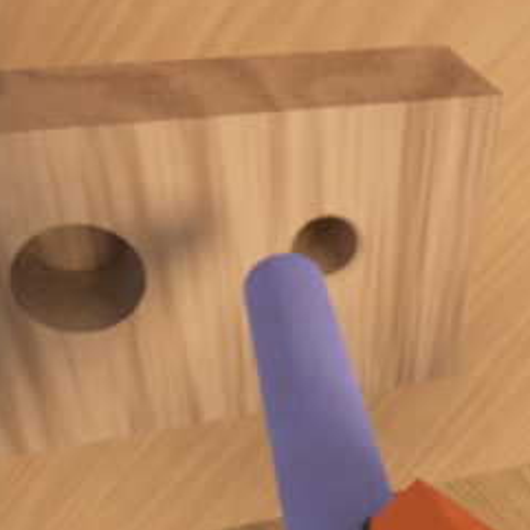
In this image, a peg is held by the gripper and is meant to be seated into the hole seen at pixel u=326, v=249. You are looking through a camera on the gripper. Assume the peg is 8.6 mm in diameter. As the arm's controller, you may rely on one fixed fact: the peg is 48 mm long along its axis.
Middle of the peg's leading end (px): (284, 288)
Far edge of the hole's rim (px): (337, 275)
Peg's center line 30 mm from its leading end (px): (337, 503)
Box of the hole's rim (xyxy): [292, 218, 359, 279]
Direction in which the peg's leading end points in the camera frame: [-0.21, -0.64, 0.74]
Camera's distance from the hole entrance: 10.9 cm

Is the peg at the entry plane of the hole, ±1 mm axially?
No
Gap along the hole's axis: 22.6 mm
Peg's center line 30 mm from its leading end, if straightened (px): (374, 499)
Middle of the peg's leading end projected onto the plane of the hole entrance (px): (242, 190)

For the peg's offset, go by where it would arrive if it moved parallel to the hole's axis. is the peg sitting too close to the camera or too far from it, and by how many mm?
too close to the camera, 13.6 mm

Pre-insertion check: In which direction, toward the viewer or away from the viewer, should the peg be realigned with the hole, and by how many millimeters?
Away from the viewer, 13.6 mm

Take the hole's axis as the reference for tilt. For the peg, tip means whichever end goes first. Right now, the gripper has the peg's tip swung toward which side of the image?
Right

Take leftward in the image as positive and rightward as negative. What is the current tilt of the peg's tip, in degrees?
-5°

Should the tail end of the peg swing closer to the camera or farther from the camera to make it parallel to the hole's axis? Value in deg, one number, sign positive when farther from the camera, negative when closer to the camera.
3

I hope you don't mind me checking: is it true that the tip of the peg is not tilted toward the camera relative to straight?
Yes
